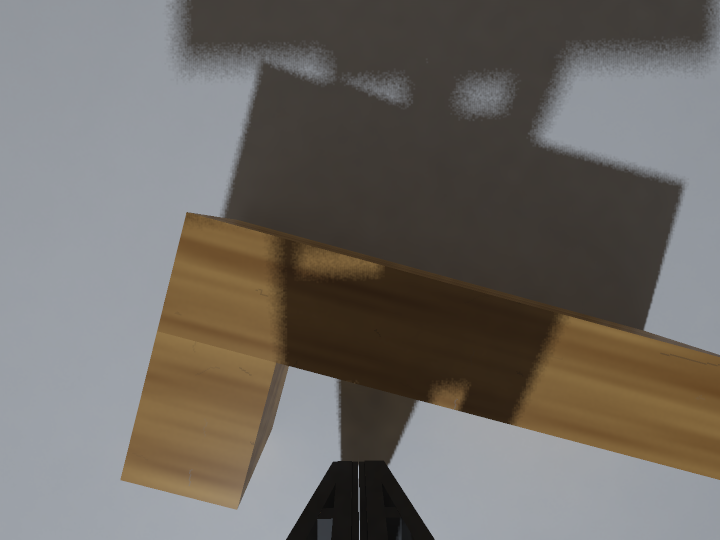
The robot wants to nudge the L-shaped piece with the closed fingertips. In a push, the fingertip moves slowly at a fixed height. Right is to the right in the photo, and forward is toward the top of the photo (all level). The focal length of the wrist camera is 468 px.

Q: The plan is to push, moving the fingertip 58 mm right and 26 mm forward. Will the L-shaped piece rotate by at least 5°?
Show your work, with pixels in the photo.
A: The push goes from [358, 488] to [609, 379].
In the photo, it goes mostly right.
The center of mass is at [399, 343]. Projected to the push's height, it's at [395, 333].
The push's line passes below the center of mass.
Pushing right, below the center of mass, turns it counterclockwise.
Answer: Yes
